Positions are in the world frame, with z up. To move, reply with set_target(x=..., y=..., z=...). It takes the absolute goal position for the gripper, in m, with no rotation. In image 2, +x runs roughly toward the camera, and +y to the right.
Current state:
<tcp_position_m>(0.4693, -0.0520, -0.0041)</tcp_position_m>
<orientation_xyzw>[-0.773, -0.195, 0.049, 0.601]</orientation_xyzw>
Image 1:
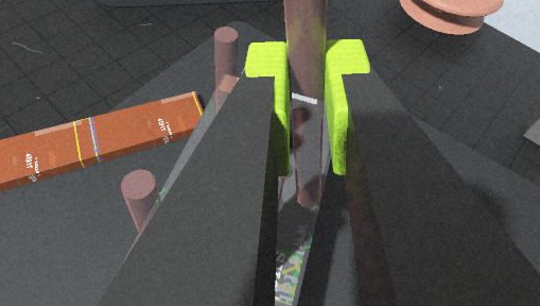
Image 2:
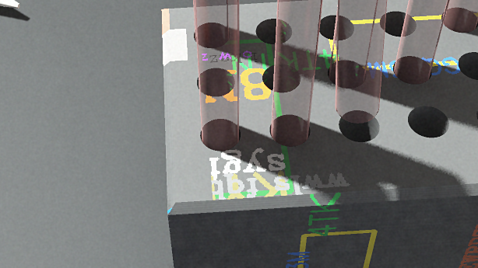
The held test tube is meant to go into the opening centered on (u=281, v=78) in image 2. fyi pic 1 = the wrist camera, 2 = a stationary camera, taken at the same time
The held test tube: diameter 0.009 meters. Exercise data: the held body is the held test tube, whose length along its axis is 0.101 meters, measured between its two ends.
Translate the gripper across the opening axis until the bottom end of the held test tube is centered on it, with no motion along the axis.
set_target(x=0.4403, y=-0.0662, z=-0.0041)
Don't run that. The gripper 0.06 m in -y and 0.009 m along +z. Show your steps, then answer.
Now at (0.4693, -0.0520, -0.0041)
Move by (0.0000, -0.0600, 0.0090)
x: 0.4693 + 0.0000 = 0.4693
y: -0.0520 - 0.0600 = -0.1120
z: -0.0041 + 0.0090 = 0.0049
So: set_target(x=0.4693, y=-0.1120, z=0.0049)
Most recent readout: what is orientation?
[-0.773, -0.195, 0.049, 0.601]
